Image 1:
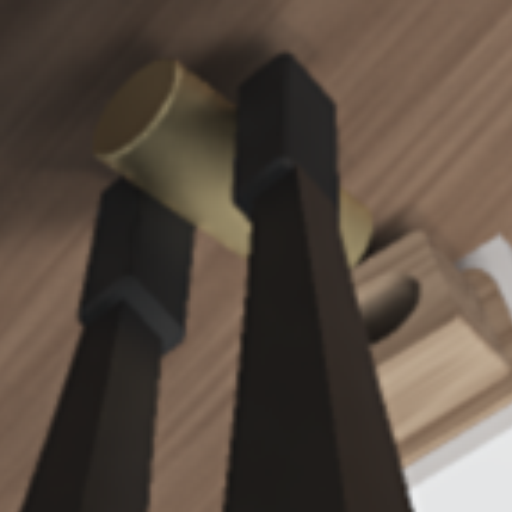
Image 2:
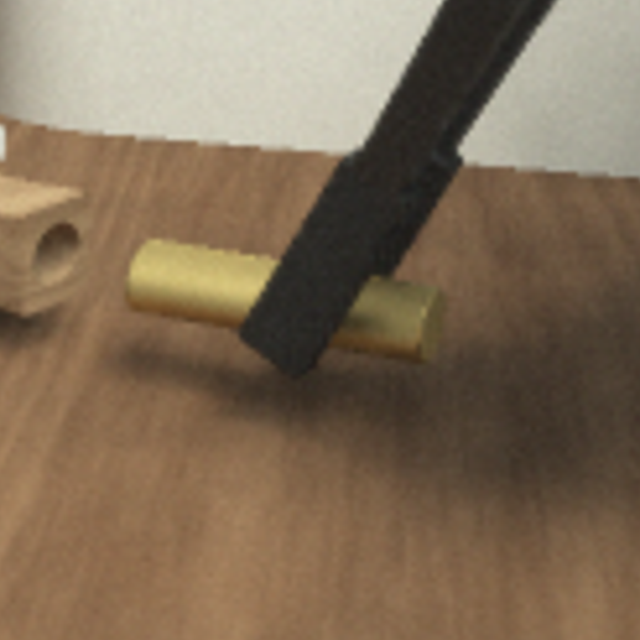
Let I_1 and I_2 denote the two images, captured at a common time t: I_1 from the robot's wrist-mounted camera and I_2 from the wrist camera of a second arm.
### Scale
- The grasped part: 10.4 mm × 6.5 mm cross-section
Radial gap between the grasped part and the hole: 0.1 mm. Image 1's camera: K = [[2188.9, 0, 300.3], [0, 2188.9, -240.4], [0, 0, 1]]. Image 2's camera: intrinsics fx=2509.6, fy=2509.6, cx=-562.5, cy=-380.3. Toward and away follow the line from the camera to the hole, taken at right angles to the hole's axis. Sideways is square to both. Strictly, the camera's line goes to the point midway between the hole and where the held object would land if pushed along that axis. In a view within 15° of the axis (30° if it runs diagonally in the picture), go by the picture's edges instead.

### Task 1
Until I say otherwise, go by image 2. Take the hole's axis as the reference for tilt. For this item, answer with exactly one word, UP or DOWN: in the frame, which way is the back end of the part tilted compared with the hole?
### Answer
UP
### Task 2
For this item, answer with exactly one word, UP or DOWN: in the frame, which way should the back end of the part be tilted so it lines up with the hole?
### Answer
DOWN
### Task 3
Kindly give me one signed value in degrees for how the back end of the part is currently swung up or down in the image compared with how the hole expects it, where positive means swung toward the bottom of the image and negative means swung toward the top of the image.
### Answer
-1.9°
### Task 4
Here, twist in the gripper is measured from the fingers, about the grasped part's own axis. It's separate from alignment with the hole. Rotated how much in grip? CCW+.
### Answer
+16.9°
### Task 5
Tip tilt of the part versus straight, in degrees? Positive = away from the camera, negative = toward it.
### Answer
-5.8°
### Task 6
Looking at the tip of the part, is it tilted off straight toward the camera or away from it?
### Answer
Toward
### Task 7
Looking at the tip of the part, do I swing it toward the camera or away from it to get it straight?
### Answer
Away
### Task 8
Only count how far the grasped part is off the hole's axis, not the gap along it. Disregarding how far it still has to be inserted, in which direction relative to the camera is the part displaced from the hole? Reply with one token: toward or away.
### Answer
toward
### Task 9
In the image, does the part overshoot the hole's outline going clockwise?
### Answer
No.
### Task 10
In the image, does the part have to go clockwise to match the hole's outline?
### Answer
Yes.
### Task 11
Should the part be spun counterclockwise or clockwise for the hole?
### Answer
Clockwise
